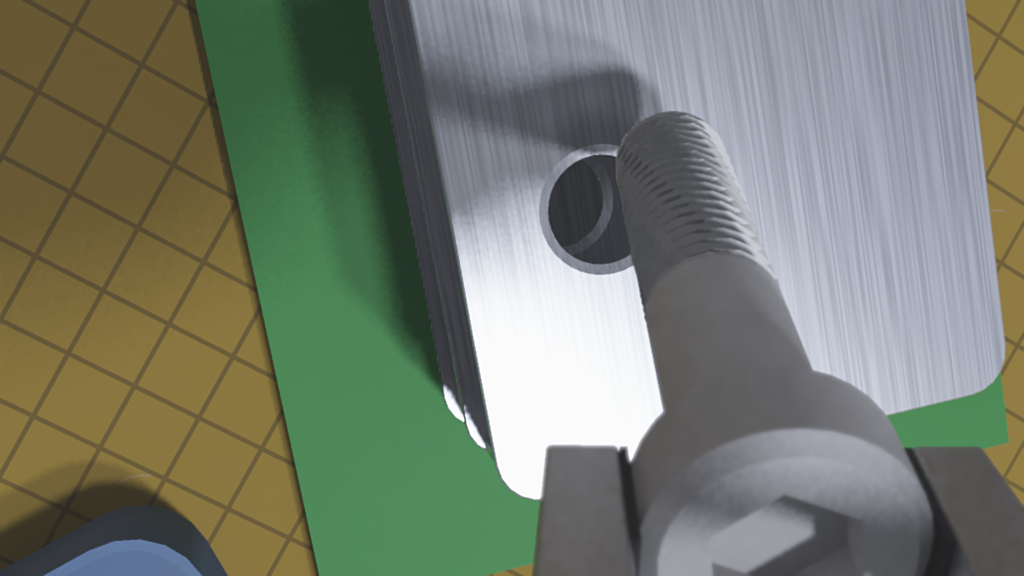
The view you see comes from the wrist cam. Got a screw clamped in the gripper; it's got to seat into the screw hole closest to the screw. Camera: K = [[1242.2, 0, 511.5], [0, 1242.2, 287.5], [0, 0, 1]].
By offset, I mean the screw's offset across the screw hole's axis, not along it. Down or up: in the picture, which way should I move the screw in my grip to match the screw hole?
down
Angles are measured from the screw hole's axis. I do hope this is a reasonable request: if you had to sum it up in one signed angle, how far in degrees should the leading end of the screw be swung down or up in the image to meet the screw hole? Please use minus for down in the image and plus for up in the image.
-23°
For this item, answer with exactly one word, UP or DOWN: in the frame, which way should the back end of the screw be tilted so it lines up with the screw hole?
UP
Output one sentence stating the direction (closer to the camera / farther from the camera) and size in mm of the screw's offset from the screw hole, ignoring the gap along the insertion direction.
The screw is 5.0 mm farther from the camera.
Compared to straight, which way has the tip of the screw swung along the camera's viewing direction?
Away from the camera
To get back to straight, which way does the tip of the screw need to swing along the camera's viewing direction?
Toward the camera
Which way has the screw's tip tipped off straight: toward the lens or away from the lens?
Away from the lens, by 8°.
